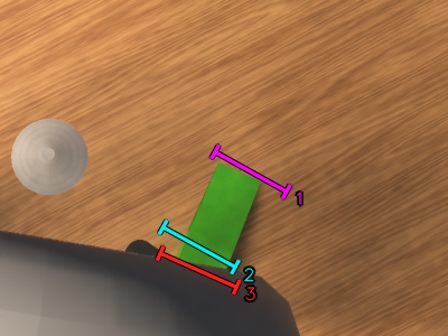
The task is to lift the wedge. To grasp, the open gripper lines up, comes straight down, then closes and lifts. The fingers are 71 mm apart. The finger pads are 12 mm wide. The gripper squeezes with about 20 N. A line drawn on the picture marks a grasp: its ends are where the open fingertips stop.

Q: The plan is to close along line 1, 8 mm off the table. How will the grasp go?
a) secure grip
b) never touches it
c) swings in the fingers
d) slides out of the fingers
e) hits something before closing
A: b
